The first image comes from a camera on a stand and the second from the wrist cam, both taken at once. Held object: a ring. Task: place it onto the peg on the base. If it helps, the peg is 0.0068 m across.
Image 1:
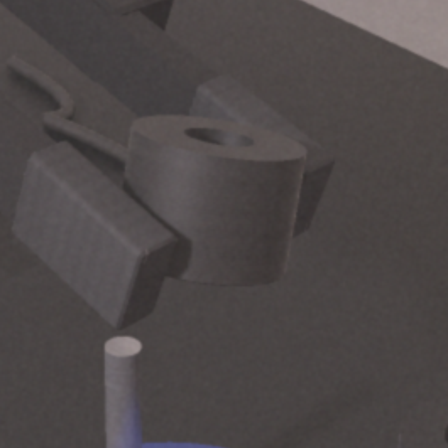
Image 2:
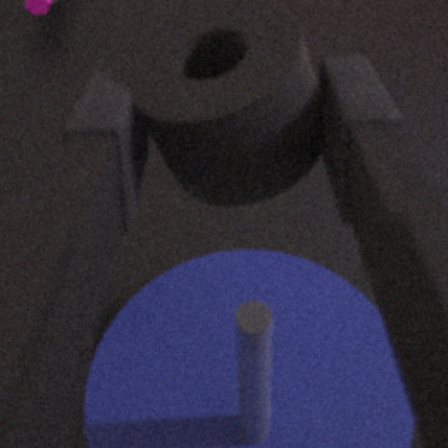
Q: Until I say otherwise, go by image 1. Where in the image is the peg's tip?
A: (122, 346)
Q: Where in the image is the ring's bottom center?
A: (199, 258)
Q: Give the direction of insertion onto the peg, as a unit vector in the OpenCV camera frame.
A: [-0.01, 0.90, 0.44]
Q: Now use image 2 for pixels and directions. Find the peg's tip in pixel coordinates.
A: (253, 316)
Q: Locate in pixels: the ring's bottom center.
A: (247, 140)
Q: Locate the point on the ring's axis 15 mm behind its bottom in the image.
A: (223, 81)
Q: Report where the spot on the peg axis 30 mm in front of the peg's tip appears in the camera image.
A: (252, 208)
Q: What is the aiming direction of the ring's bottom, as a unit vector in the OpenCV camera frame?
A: [0.27, 0.72, 0.64]
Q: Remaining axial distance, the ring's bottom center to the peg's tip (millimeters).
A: 26.5 mm
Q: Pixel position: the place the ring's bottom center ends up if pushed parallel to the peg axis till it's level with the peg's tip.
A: (248, 233)
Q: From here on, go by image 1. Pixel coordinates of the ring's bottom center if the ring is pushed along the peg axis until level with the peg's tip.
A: (198, 386)
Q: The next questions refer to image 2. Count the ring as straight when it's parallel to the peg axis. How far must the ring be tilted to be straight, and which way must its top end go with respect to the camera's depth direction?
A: 3 degrees, top end away from the camera
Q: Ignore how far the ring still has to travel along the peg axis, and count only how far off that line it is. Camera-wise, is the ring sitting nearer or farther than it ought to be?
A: farther
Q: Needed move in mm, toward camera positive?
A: 19.0 mm
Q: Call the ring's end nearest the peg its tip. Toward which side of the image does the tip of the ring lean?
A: Right
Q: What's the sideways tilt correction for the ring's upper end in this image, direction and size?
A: Right, 15°
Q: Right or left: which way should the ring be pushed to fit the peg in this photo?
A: It should be pushed to the right.
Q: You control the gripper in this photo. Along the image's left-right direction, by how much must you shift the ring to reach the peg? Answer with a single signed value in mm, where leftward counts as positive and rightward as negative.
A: -0.7 mm
